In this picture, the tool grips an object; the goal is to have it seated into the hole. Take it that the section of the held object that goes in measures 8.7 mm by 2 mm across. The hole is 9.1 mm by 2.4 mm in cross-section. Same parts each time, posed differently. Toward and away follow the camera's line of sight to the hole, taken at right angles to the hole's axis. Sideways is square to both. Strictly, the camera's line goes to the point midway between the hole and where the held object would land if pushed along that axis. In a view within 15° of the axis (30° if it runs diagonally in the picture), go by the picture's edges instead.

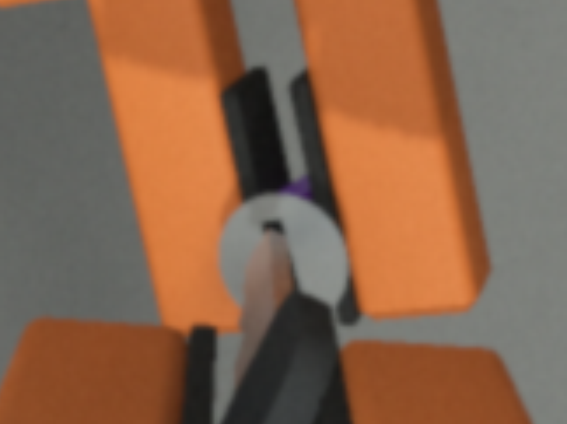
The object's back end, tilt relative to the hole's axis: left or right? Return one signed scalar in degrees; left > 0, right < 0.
-19.3
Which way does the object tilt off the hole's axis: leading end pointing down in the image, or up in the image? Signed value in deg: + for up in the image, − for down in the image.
1.4
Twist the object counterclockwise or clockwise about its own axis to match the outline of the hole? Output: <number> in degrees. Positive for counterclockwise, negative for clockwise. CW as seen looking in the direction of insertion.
41.8
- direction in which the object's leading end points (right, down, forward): [0.03, -0.13, 0.99]
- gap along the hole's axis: 6.2 mm

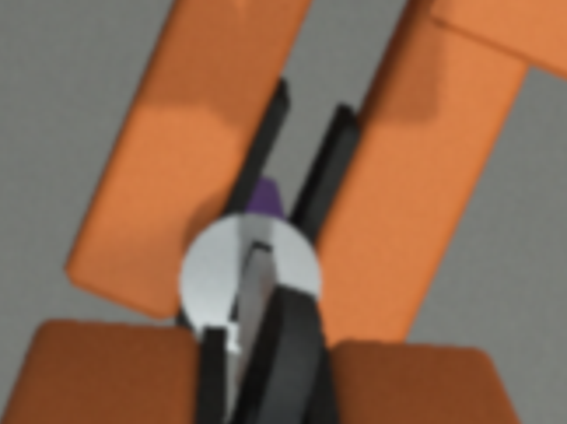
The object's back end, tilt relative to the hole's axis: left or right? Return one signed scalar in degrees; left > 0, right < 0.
0.0
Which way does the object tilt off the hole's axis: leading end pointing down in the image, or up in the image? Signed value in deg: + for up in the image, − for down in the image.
-0.2
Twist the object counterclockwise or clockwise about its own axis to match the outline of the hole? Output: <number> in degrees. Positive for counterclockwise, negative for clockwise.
0.0
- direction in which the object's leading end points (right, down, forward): [0.01, -0.06, 1.00]
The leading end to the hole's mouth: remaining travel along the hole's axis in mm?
Hard to tell from nearly end-on: roughly 0 to 6 mm. A look from the side would settle it.

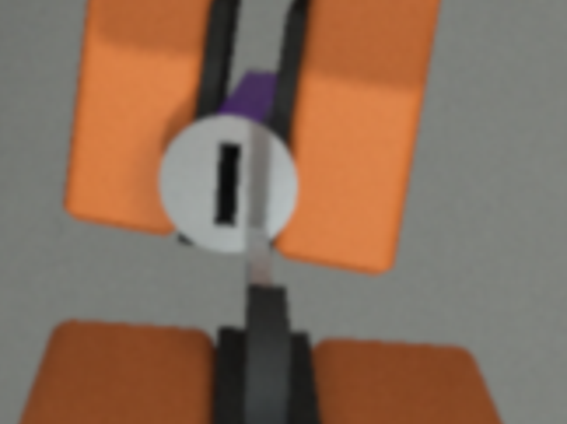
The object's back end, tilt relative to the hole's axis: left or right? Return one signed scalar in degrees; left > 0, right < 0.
-6.2
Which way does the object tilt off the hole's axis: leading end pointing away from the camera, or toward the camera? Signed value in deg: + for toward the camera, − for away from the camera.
-3.5
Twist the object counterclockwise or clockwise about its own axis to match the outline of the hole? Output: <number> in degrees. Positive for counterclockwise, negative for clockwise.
0.0
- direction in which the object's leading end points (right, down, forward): [0.03, -0.13, 0.99]
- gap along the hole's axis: 2.8 mm

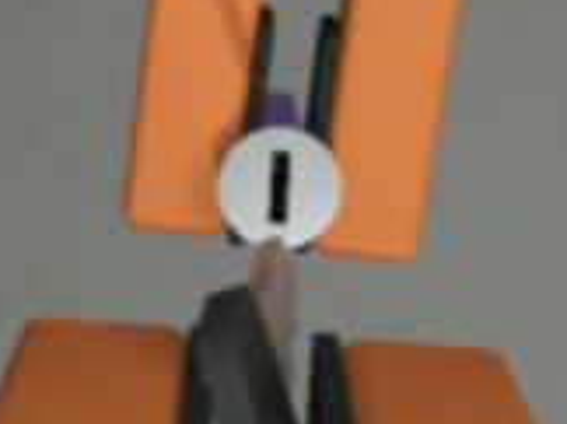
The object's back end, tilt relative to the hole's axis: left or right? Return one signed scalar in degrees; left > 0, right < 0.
4.6
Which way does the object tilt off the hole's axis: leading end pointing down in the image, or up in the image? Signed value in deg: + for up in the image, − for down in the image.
-0.1
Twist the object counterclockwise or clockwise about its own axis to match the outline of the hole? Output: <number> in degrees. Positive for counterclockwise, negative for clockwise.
-20.9
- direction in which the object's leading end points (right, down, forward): [0.11, -0.11, 0.99]
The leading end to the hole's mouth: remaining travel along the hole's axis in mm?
Hard to tell from nearly end-on: roughly 12 to 32 mm. A look from the side would settle it.

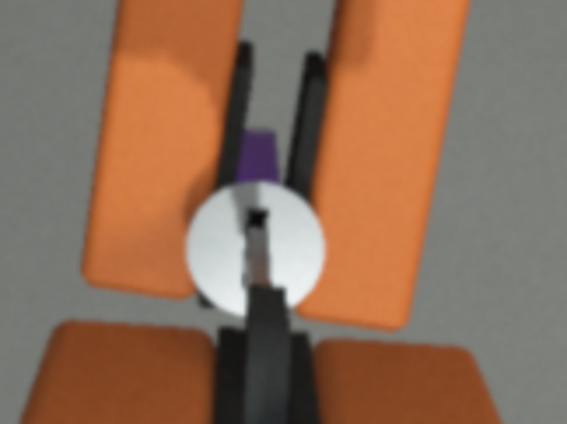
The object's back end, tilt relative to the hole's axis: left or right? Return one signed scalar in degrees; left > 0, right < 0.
0.0
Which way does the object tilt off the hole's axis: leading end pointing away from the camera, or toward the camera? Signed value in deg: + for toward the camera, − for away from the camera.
0.0
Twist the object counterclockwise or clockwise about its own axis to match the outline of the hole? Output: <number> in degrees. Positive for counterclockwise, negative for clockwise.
0.0
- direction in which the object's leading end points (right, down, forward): [0.03, -0.13, 0.99]
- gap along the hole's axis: 4.8 mm

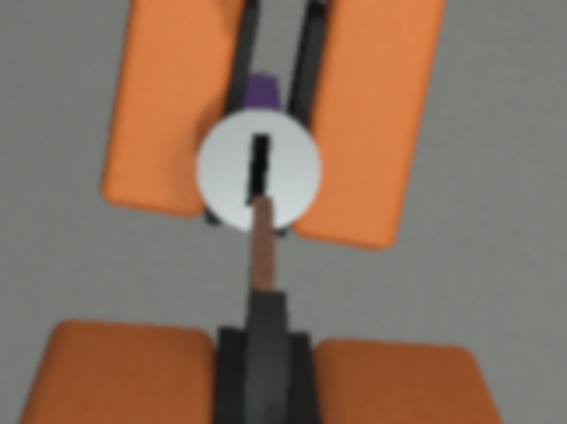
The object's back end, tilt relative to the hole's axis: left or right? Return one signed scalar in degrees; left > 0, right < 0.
0.7
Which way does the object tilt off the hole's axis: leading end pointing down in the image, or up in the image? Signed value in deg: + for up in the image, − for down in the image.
6.3
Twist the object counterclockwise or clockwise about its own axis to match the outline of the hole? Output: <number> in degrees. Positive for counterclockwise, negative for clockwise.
-1.2
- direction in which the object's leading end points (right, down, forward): [0.04, -0.23, 0.97]
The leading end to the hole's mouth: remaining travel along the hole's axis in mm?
Hard to tell from nearly end-on: roughly 11 to 31 mm. A look from the side would settle it.

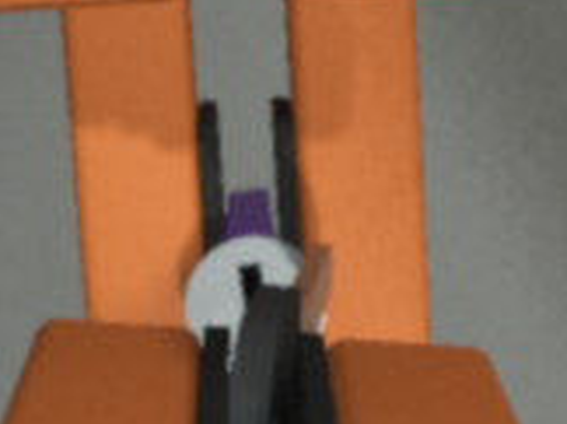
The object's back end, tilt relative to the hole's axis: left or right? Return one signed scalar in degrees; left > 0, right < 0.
8.7
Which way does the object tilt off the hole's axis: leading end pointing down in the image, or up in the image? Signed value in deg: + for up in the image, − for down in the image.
0.9
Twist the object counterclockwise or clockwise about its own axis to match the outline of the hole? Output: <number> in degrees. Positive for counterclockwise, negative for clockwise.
12.4
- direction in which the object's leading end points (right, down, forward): [0.19, -0.09, 0.98]
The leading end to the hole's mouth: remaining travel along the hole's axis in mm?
Hard to tell from nearly end-on: roughly 0 to 6 mm. A look from the side would settle it.
